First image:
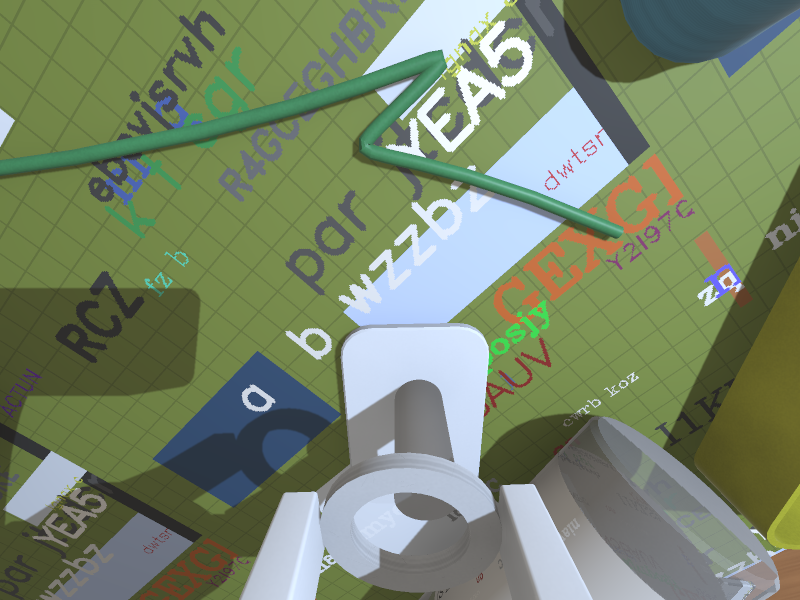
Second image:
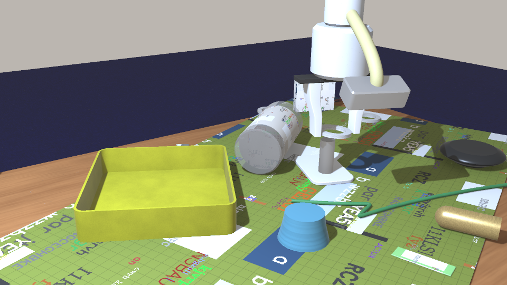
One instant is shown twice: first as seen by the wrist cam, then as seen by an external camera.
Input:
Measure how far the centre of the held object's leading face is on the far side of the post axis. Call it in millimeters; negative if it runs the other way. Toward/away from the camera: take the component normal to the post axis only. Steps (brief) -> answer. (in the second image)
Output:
The second image: leading end at (333, 133), post at (327, 139)
The first image: leading end at (410, 518), post at (427, 497)
Let g be the gap along the axis, d the offset away from the second image's camera, and s the offset to the right in the second image
s ≈ 6.8 mm
In the second image it looks 8.5 mm out along the axis: 0.94 g + 0.34 d = 8.5
In the first image it looks -4.8 mm across the axis (right is positive): -0.47 d - 0.88 s = -4.8
Solving: g = 10.0 mm, d = -2.5 mm
Answer: -2.5
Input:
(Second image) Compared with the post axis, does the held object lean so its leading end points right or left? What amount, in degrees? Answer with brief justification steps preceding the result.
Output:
Leading end at (333, 133)
10 mm back along its center line: (334, 125)
If it were straight, that would be at (334, 125)
The difference has a component of 0.5 px right
At about 0.8 px/mm, that's 0.5 / 0.8 = 0.6 mm
Its back end leans asin(0.6 / 10) = 3° that way, so its leading end points left
Answer: left, 3°
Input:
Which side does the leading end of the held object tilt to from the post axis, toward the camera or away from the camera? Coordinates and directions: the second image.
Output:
toward
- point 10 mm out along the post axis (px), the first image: (430, 531)
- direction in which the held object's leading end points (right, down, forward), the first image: [0.06, -0.38, 0.92]
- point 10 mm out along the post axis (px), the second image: (328, 132)
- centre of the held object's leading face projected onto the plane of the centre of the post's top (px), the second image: (333, 140)
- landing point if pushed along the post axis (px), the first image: (409, 484)
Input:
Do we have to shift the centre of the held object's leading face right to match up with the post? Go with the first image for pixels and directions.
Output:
yes
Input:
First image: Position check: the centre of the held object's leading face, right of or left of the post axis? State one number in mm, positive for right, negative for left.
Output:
-5.0
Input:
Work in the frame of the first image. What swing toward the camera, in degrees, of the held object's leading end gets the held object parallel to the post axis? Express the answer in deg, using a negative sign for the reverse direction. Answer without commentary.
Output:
0
